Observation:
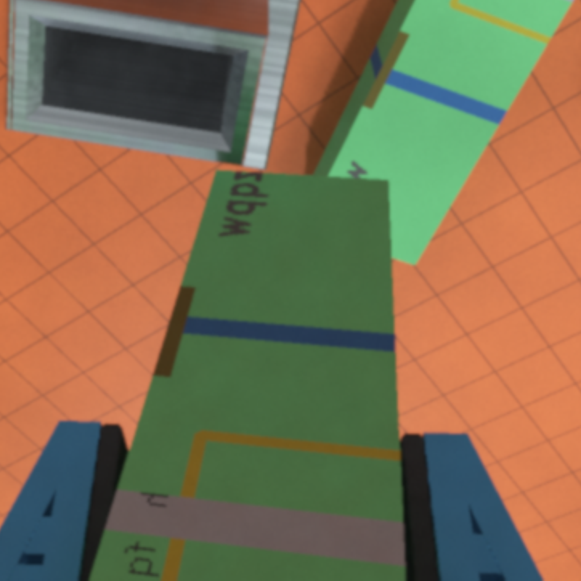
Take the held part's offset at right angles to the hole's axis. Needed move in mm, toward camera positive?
15.6 mm
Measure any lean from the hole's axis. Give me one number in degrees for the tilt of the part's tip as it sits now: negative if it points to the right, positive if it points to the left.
-5.4°
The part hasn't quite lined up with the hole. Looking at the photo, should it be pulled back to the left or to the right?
It should be pulled back to the left.
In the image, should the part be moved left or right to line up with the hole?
Left
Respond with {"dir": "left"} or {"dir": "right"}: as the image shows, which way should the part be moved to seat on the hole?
{"dir": "left"}
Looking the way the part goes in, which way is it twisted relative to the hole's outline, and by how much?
Counterclockwise, 9.3°
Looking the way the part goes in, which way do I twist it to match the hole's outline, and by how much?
Clockwise, 9.3°
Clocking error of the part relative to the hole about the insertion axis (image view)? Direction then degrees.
CCW 9.3 deg
